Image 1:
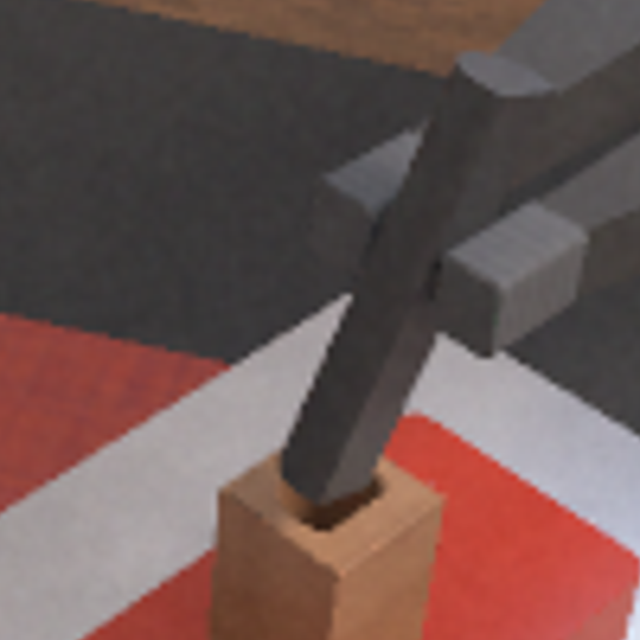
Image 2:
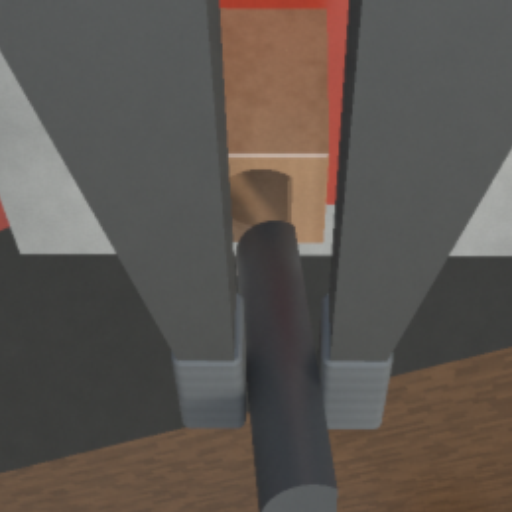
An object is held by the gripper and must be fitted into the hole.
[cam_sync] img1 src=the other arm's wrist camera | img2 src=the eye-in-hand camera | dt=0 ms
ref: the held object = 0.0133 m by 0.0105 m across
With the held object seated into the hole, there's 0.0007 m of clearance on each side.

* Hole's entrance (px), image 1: (331, 491)
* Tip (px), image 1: (323, 479)
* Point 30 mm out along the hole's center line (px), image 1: (352, 327)
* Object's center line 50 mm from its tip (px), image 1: (468, 165)
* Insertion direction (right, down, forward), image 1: [-0.01, 0.80, 0.60]
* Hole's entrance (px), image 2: (261, 202)
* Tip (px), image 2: (273, 254)
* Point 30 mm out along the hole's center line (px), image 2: (259, 352)
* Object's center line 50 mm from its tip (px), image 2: (300, 455)
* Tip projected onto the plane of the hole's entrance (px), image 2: (273, 221)
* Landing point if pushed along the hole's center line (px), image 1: (318, 516)
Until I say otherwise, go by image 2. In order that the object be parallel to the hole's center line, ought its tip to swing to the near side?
Yes
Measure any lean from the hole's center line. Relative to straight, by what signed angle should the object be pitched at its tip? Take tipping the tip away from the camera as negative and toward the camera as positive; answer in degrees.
+19°
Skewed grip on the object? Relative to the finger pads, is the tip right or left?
Left
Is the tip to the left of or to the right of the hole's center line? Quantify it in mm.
Right, 2.1 mm
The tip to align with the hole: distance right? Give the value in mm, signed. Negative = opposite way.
-2.1
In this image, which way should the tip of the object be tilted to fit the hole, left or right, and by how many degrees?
Right, 5 degrees
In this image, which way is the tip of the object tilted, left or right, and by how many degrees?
Left, 5 degrees
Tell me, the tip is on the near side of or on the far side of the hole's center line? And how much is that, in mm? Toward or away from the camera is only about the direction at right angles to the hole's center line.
Far side, 4.9 mm
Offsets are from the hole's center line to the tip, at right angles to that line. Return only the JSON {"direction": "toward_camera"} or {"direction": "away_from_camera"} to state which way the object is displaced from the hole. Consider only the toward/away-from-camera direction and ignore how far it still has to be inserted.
{"direction": "away_from_camera"}
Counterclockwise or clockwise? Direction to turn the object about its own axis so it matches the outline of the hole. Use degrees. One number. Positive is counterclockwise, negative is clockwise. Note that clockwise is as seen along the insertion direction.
0
